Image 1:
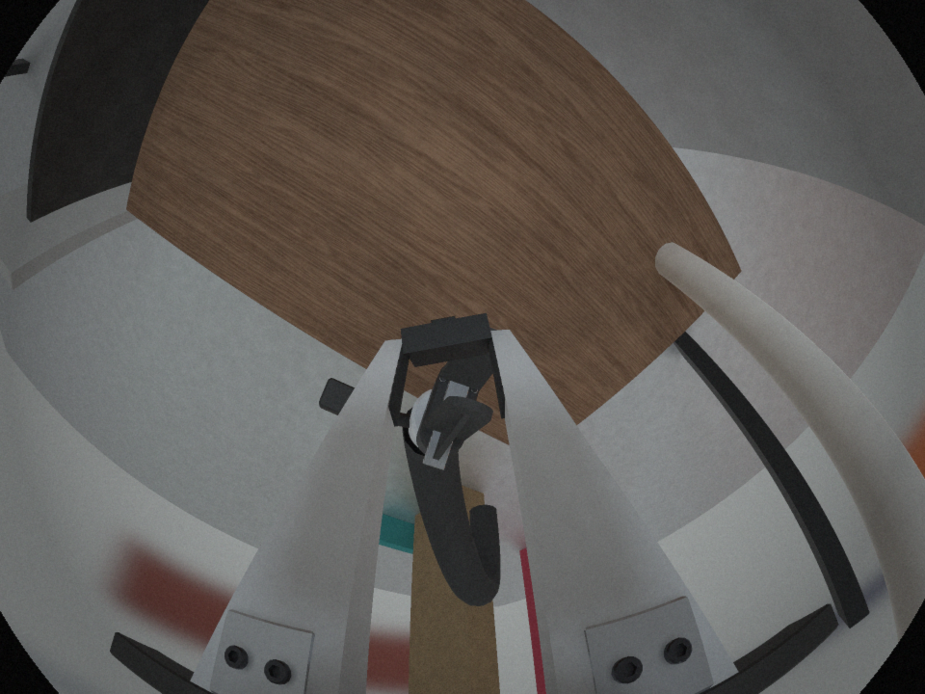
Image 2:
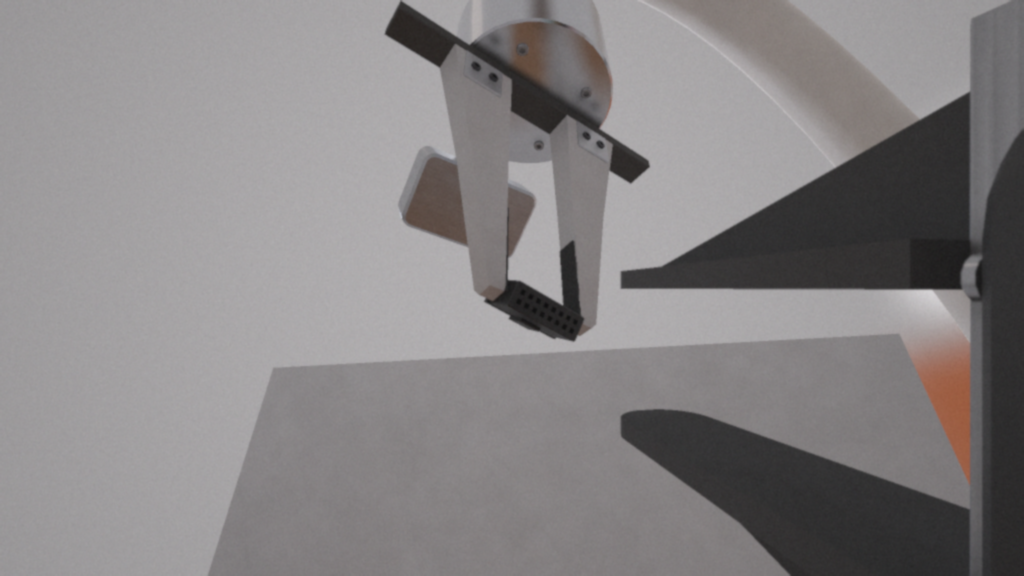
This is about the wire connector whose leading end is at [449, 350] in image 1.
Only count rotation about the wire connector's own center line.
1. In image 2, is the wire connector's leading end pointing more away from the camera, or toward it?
Toward

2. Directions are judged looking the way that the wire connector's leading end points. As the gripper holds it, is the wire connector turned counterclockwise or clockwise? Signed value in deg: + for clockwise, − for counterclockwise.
-6

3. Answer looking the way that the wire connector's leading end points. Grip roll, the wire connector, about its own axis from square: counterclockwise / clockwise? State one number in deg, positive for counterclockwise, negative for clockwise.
+6

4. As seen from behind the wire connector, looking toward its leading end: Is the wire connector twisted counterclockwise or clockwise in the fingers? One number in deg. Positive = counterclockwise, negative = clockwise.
+6

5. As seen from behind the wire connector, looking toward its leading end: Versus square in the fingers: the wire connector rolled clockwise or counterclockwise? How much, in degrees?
6 degrees counterclockwise
